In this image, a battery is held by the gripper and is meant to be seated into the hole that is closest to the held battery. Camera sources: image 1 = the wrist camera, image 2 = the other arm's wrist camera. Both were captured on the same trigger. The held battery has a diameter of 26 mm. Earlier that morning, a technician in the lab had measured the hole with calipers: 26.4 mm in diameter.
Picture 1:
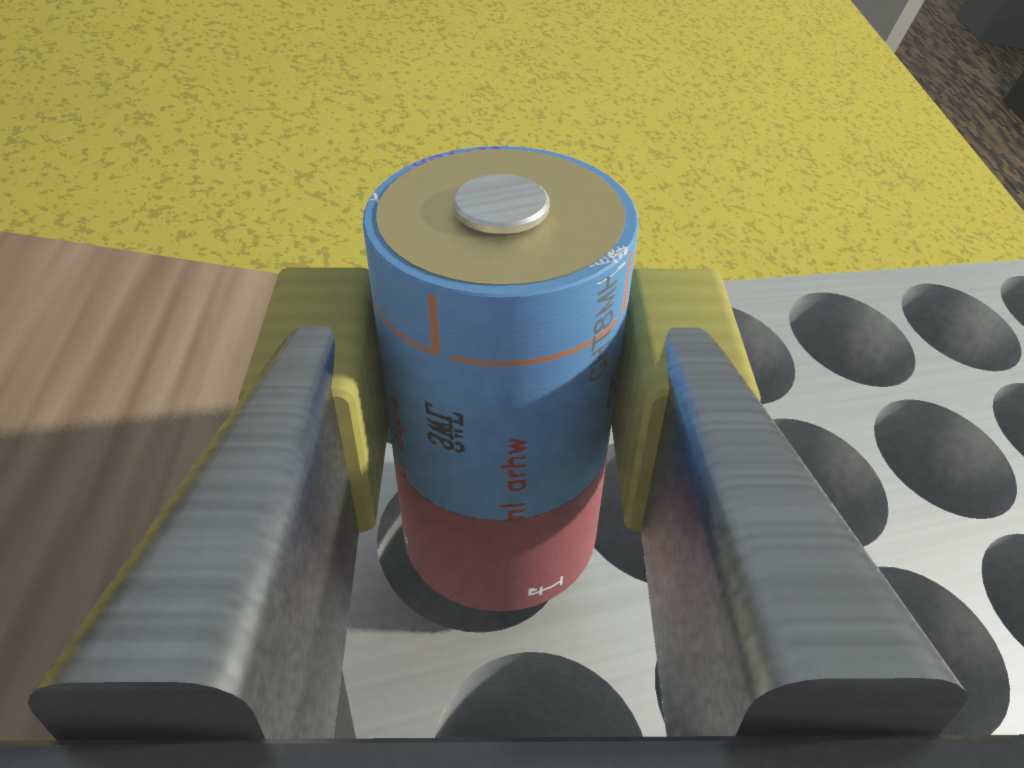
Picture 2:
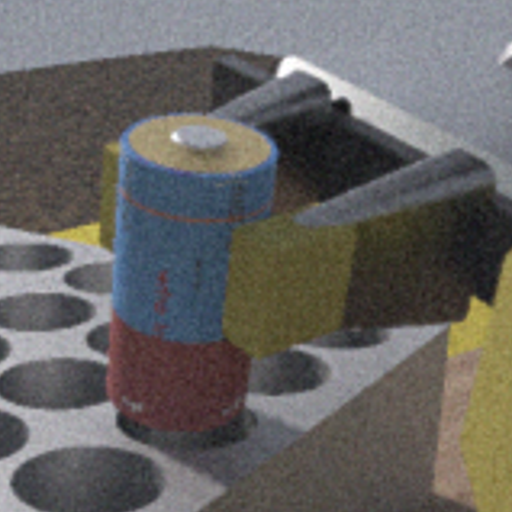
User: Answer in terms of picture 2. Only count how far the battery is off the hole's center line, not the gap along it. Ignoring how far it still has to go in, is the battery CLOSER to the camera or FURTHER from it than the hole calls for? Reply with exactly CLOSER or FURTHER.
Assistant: FURTHER
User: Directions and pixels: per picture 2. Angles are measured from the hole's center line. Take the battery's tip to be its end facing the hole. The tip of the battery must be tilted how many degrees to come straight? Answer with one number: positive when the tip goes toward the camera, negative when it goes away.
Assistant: +11°
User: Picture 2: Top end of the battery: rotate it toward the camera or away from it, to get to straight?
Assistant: Away
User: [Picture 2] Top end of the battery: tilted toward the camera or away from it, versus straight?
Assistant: Toward
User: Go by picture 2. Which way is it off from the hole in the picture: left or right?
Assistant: Left
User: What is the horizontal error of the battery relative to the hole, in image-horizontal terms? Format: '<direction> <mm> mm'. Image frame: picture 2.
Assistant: left 2 mm
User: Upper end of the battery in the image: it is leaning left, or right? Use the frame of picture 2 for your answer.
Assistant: right
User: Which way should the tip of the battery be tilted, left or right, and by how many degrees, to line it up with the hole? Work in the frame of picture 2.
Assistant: Right, 4 degrees
